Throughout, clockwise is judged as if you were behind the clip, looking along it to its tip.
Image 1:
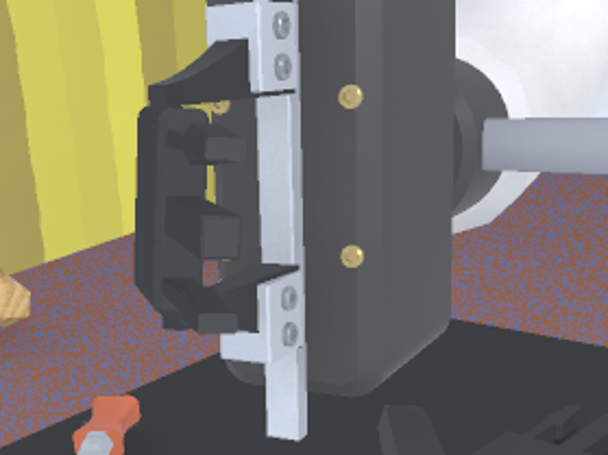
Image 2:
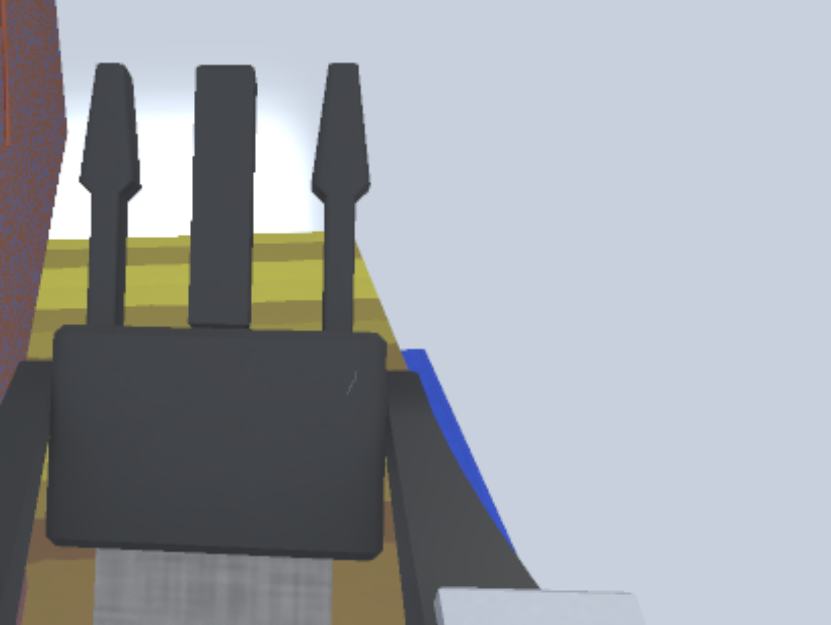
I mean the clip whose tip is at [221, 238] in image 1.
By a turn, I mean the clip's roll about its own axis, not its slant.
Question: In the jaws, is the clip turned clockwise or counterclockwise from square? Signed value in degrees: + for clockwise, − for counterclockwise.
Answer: -5
